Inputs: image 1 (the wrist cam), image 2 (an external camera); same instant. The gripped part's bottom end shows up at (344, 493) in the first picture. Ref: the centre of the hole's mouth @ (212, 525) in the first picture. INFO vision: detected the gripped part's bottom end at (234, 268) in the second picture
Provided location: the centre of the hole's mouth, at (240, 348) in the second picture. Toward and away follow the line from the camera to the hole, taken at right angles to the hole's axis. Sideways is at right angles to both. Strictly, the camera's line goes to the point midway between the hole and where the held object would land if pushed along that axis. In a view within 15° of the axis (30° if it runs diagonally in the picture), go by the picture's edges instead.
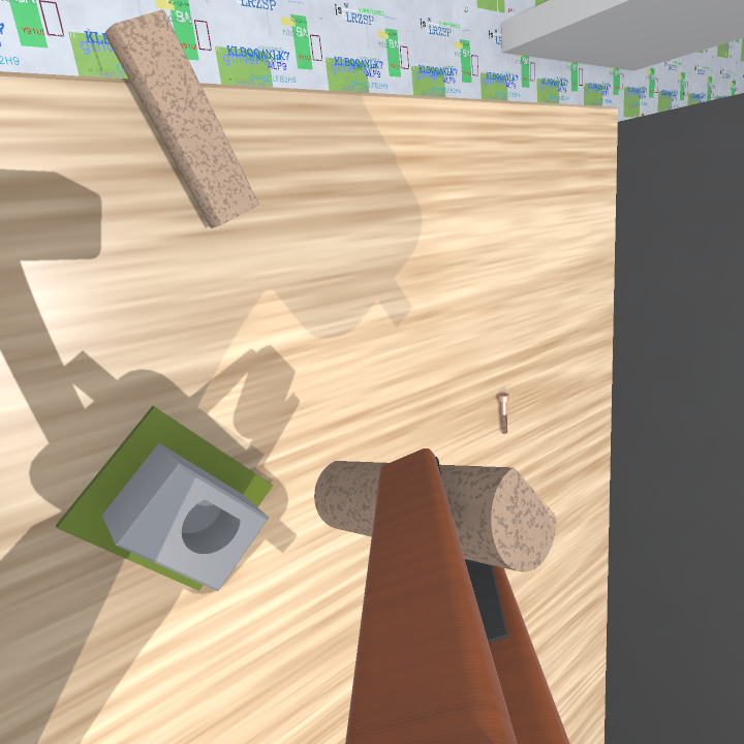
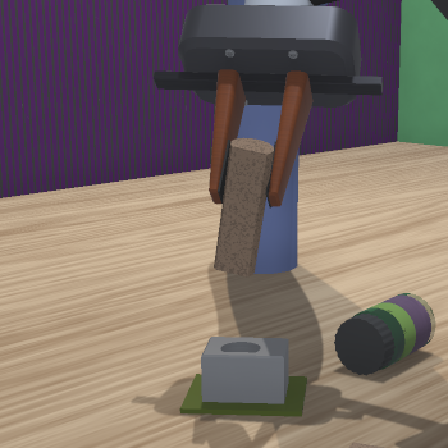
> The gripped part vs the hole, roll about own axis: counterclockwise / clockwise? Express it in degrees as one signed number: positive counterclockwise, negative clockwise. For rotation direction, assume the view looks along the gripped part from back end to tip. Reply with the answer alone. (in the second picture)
-7
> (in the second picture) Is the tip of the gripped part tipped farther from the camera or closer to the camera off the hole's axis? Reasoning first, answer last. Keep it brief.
If it were straight, the gripped part would be seen about 76° from end-on
It's seen about 62° from end-on
Its back end leans 76 - 62 = 14° closer to the camera, so its tip points farther from the camera
So: Farther
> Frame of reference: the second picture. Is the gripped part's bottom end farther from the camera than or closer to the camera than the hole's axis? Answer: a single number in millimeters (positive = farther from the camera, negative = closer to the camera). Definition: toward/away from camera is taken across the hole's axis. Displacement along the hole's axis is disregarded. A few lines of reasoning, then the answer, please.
The second picture: tip at (234, 268), hole at (240, 348)
The first picture: tip at (344, 493), hole at (212, 525)
Let g be the gap along the axis, d the offset away from the second picture's camera, and s the offset to the right in the second picture
s ≈ -2.9 mm
In the second picture it looks 42.1 mm out along the axis: 0.95 g + 0.32 d = 42.1
In the first picture it looks 34.9 mm across the axis (right is positive): -0.92 d - 0.39 s = 34.9
Solving: g = 56.7 mm, d = -36.7 mm
So: -36.7
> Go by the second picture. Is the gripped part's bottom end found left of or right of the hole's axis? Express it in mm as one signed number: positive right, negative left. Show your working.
Tip at (234, 268), hole at (240, 348)
Gap along the axis ≈ 57.0 mm
Pushed straight in, it lands at (235, 370)
Its miss has a component of 5.2 px left
Scale that way ≈ 1.78 px/mm
Offset = 5.2 / 1.78 = 2.9 mm
So: -2.9
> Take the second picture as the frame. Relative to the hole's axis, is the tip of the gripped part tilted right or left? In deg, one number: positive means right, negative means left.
-8
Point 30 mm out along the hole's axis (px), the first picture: (242, 560)
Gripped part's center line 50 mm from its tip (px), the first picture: (458, 508)
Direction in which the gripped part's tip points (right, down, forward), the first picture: [-0.59, 0.12, 0.80]
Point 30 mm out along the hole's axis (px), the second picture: (240, 298)
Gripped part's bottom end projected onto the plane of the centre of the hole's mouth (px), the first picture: (265, 444)
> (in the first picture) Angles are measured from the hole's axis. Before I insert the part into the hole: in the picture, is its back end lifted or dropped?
Lifted
